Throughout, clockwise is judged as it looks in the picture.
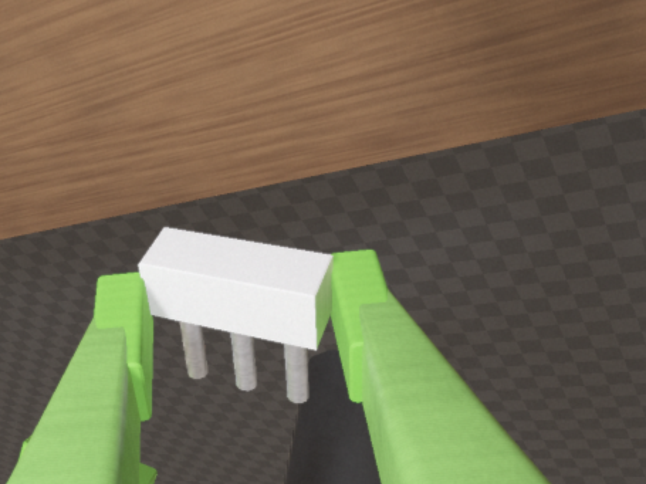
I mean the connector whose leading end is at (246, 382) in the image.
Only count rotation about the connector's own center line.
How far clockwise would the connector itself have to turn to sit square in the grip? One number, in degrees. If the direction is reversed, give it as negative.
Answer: -24
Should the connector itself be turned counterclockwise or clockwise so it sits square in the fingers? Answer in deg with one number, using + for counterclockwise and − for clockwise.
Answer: 24
